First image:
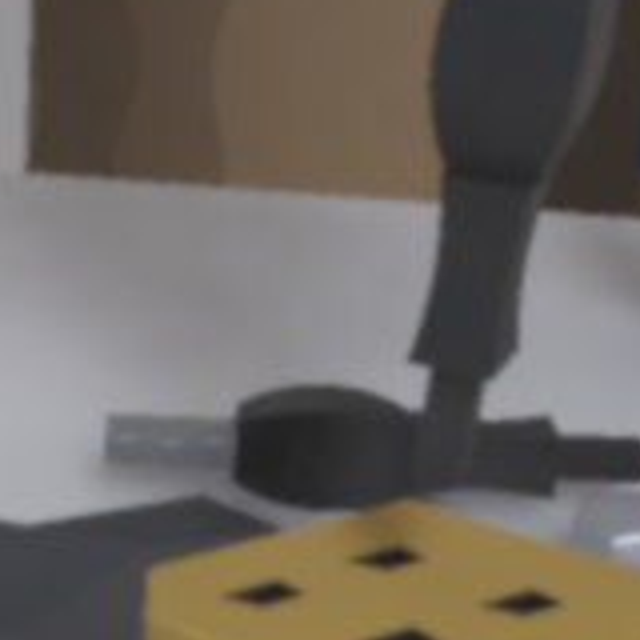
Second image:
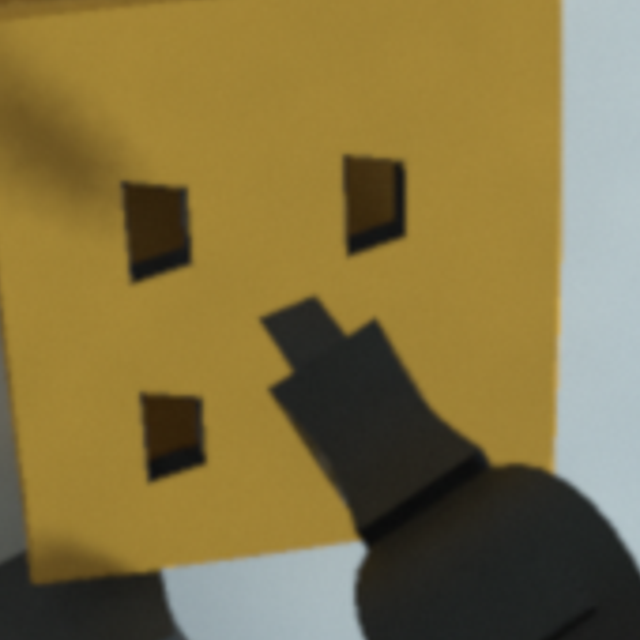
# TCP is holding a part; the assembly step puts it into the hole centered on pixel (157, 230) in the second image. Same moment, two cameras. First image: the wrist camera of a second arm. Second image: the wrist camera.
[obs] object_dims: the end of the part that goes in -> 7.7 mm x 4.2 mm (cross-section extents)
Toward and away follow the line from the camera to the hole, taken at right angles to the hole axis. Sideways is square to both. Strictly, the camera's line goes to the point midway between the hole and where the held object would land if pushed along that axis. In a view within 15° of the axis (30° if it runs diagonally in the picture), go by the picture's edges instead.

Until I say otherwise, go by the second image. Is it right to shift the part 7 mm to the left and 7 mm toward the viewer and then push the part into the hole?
Not yet. Tilt the part's rear end 6° to the left, pivoting on its leading end. Roll it 27° clockwise, as seen from its rear end. Then make that move, and slide it straight in.
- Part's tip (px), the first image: x=440, y=474
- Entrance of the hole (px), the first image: x=389, y=559
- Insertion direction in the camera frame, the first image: [-0.02, 0.92, 0.40]
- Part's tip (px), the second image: x=308, y=339
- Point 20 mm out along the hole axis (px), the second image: x=196, y=352
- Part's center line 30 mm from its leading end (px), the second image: x=472, y=573
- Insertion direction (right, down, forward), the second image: [-0.05, -0.27, 0.96]
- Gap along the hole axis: 11 mm
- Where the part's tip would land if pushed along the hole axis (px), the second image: x=277, y=272
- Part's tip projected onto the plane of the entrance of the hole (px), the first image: x=428, y=591
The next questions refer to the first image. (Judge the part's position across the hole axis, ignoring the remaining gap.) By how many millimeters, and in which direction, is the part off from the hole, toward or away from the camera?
9 mm toward the camera
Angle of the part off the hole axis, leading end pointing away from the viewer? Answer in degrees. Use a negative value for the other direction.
3
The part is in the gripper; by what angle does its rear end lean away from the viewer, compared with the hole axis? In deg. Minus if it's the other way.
-3
